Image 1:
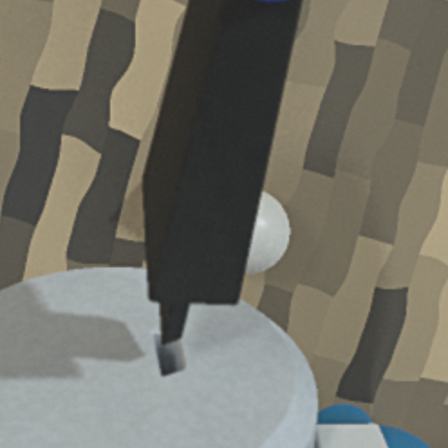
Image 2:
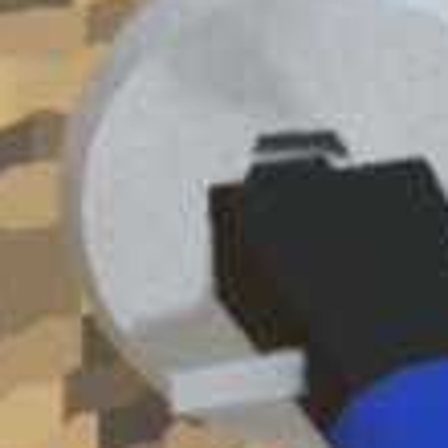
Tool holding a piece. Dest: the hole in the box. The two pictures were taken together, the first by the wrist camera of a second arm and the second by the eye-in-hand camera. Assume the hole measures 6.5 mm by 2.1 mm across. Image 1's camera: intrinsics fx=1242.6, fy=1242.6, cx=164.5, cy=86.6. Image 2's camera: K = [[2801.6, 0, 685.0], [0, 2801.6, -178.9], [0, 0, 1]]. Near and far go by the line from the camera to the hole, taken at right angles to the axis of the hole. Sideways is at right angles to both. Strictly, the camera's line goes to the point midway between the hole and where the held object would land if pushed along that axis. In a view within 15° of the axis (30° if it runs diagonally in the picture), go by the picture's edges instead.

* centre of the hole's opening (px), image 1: (168, 351)
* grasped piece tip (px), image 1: (169, 316)
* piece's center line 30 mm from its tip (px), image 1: (227, 74)
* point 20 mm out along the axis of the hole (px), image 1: (172, 152)
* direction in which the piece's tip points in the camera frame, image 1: [-0.13, 0.71, 0.70]
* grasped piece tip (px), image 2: (287, 173)
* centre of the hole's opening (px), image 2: (297, 149)
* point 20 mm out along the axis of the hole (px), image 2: (236, 289)
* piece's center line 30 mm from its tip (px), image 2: (392, 338)
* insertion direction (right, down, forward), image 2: [0.04, -0.29, 0.96]
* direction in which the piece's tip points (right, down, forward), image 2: [-0.32, -0.17, 0.93]
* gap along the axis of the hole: 3.8 mm
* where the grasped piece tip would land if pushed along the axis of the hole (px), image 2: (298, 149)
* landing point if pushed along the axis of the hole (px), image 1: (168, 352)
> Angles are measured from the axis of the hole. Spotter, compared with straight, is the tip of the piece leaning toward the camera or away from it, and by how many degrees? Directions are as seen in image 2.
Away from the camera, 14°
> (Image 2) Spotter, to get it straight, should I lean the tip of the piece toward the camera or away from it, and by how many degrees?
Toward the camera, 14°
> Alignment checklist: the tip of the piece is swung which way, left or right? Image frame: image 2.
left
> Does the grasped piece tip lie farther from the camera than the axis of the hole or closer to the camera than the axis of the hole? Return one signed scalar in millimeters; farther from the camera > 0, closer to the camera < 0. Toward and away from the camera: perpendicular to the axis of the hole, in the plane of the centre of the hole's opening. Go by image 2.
-0.1
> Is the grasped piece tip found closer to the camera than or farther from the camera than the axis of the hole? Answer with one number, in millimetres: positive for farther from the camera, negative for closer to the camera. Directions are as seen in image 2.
-0.1
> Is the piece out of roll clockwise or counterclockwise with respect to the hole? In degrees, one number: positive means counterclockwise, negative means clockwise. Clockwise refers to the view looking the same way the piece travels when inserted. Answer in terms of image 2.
-3
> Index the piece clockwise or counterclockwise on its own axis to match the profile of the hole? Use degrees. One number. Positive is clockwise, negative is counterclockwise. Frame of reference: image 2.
-3
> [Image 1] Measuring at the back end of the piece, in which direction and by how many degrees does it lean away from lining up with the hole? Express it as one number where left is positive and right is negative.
-7°
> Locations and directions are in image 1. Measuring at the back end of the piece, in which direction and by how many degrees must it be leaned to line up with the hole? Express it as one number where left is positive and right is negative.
+7°
